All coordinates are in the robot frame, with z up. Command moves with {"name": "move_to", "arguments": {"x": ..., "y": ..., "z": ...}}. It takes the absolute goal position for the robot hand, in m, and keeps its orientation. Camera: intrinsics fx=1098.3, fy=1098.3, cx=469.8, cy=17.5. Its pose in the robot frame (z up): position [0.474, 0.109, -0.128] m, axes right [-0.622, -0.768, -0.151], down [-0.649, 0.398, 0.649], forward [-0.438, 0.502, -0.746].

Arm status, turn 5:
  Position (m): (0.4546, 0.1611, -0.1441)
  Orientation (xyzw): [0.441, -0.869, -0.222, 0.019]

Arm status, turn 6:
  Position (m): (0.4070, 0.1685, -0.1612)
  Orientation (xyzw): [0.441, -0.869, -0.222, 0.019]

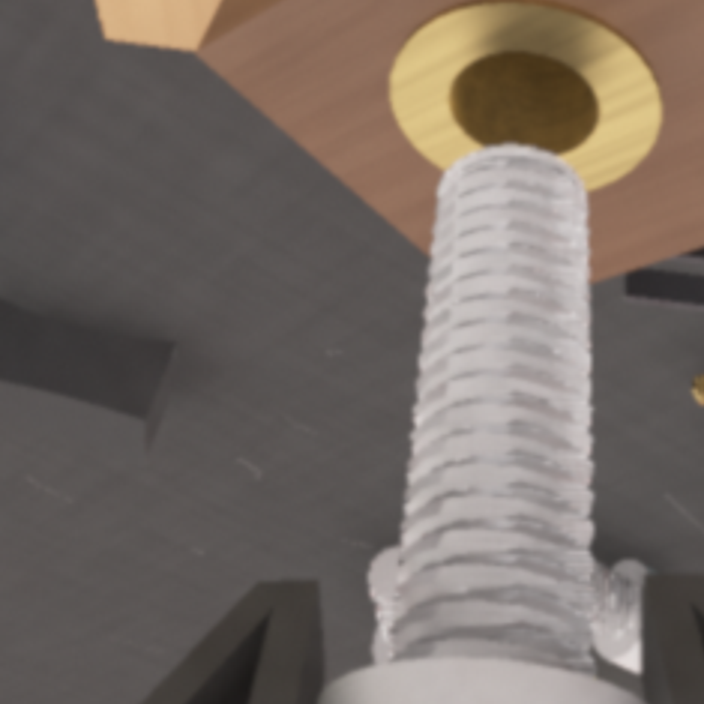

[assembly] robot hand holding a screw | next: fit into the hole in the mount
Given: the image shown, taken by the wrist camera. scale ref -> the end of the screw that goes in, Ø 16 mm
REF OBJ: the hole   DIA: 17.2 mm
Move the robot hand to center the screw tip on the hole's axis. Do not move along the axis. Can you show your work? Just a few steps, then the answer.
Now at (0.4070, 0.1685, -0.1612)
Move by (0.0017, -0.0011, 0.0000)
x: 0.4070 + 0.0017 = 0.4087
y: 0.1685 - 0.0011 = 0.1674
z: -0.1612 + 0.0000 = -0.1612
=> {"name": "move_to", "arguments": {"x": 0.4087, "y": 0.1674, "z": -0.1612}}

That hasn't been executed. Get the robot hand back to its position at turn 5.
{"name": "move_to", "arguments": {"x": 0.4546, "y": 0.1611, "z": -0.1441}}

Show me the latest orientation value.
[0.441, -0.869, -0.222, 0.019]
